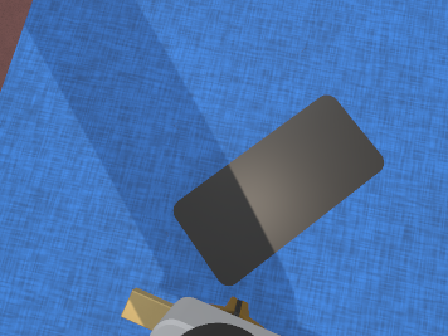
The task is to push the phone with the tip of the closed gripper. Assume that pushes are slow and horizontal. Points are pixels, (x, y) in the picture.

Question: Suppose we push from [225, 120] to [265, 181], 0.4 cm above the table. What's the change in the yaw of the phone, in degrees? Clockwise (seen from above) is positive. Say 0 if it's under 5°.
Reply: -15
